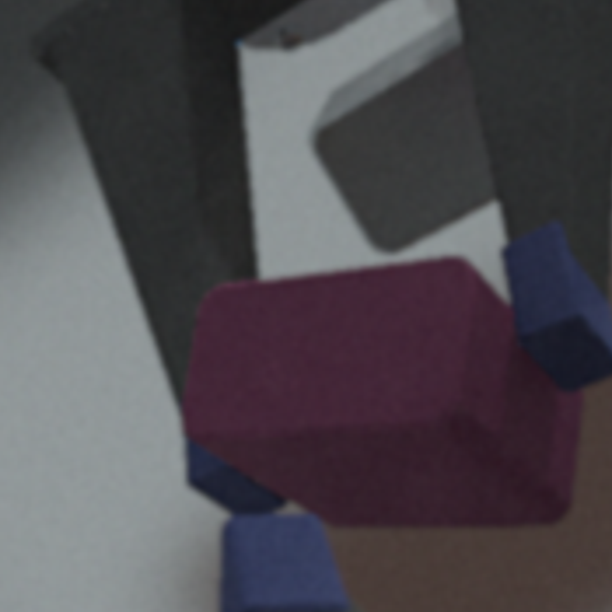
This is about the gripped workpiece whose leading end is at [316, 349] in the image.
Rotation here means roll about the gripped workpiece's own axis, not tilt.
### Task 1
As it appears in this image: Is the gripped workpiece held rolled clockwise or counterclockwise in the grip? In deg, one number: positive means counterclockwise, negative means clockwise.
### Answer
-19
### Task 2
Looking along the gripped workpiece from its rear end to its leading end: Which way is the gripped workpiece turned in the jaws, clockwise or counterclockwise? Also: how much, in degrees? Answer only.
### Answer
counterclockwise, 19°
